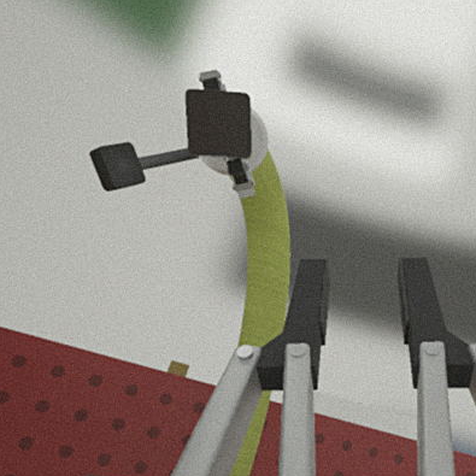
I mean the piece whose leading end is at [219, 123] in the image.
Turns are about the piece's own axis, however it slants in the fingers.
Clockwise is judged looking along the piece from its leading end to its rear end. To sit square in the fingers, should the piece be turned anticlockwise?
yes
